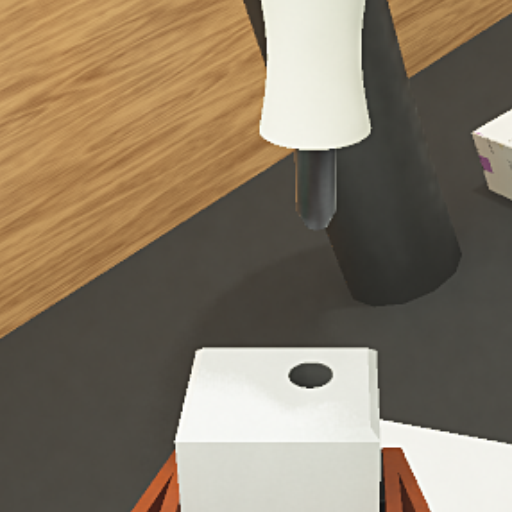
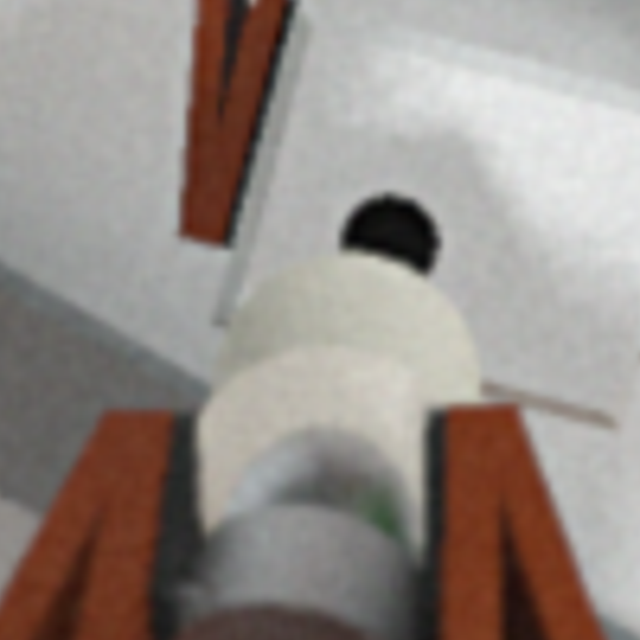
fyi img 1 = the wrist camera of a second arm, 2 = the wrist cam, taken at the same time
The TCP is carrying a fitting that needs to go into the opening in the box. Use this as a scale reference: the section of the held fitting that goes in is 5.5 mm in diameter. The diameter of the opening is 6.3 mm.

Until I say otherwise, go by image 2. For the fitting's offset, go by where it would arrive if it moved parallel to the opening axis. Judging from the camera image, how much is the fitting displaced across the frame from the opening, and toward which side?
1 mm toward the left

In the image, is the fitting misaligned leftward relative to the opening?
Yes
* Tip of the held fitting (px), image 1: (316, 224)
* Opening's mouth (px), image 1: (310, 374)
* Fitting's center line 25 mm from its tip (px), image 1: (314, 46)
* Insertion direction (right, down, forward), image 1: [0.00, 0.91, 0.42]
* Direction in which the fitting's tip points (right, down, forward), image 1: [0.00, 0.91, 0.42]
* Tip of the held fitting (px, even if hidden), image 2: (356, 328)
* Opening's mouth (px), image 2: (389, 243)
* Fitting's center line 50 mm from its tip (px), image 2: (312, 584)
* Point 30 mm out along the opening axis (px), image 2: (373, 352)
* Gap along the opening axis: 24 mm
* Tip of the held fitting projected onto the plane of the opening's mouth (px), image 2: (371, 242)
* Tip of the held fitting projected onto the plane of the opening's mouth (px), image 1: (318, 373)
